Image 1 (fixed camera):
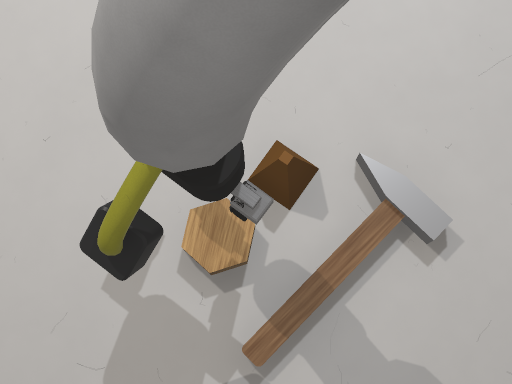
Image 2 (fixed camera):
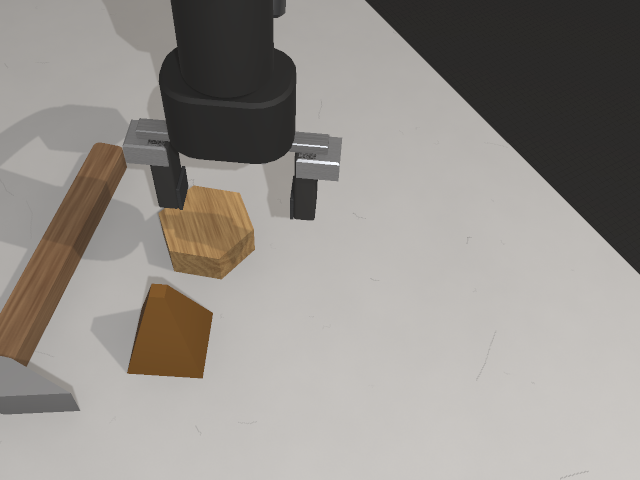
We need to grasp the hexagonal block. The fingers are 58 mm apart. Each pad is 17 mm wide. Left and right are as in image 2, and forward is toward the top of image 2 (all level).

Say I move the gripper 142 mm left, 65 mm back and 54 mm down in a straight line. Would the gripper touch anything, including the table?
Yes
